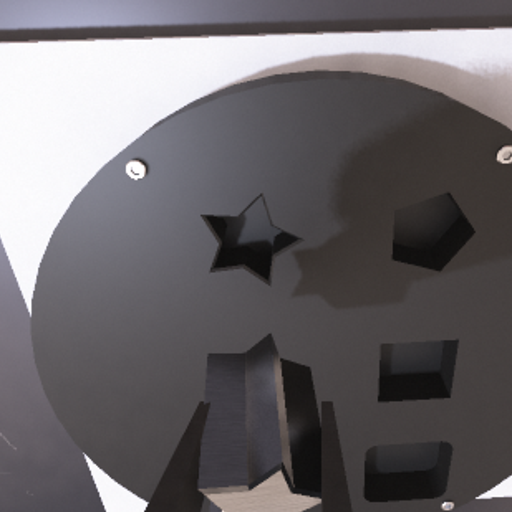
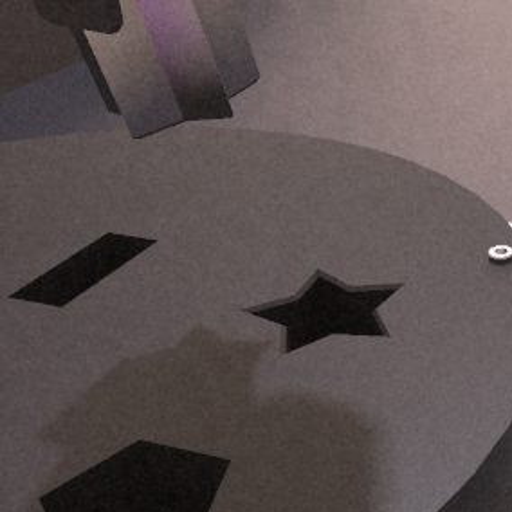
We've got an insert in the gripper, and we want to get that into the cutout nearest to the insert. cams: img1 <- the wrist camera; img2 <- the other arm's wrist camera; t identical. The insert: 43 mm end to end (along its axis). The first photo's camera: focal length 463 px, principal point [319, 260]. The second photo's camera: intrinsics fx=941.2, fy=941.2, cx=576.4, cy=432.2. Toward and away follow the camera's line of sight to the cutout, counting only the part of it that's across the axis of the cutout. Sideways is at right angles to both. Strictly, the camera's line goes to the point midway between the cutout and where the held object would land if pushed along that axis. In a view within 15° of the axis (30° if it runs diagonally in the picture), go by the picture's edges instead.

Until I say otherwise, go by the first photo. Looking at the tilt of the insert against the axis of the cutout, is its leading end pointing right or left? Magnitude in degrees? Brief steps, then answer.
Leading end at [256, 370]
30 mm back along its center line: [260, 457]
If it were straight, that would be at [248, 451]
The difference has a component of 12.5 px right
At about 3.98 px/mm, that's 12.5 / 3.98 = 3.1 mm
Its back end leans asin(3.1 / 30) = 6° that way, so its leading end points left
Final answer: 6° left

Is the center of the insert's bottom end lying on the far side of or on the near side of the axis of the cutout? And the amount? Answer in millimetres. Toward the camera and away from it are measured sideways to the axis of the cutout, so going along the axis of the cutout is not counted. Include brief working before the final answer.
The first photo: leading end at [256, 370], cutout at [249, 242]
The second photo: leading end at [186, 106], cutout at [327, 309]
Let g be the gap along the axis, d the offset away from the first photo's camera, and s the offset to the right in the first photo
s ≈ 7.7 mm
In the first photo it looks 38.5 mm out along the axis: 0.44 g + 0.9 d - 0.04 s = 38.5
In the second photo it looks 45.0 mm out along the axis: 0.87 g + 0.36 d - 0.34 s = 45.0
Solving: g = 46.2 mm, d = 20.5 mm
Final answer: 20.5 mm to the far side

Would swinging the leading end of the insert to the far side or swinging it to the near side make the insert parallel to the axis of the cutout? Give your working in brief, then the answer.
If it were straight, the insert would be seen about 41° from end-on
It's seen about 46° from end-on
Its back end leans 46 - 41 = 5° to the far side, so its leading end points to the near side
Final answer: Far side

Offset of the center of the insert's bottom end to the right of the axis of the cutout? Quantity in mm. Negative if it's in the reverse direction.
7.7
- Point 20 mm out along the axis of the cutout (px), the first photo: [245, 268]
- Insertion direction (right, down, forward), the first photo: [-0.06, -0.47, 0.88]
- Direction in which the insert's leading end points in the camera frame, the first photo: [-0.15, -0.54, 0.83]
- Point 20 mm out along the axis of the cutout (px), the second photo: [311, 230]
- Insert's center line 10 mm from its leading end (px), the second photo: [166, 57]
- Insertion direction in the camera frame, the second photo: [0.01, 0.78, 0.62]
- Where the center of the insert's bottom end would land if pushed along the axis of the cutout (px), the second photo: [238, 302]
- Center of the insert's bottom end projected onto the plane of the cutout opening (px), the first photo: [263, 291]

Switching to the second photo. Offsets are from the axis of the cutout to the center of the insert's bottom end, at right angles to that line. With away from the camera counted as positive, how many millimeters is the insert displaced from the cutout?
10.6 mm

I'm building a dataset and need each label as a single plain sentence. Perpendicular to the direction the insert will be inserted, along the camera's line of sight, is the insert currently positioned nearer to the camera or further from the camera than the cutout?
It is positioned further from the camera.
